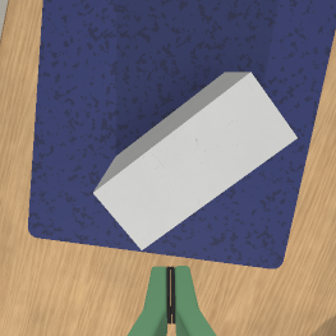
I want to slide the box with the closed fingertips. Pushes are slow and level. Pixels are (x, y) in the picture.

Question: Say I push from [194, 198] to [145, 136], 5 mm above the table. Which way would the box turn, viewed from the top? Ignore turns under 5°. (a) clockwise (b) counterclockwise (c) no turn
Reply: a
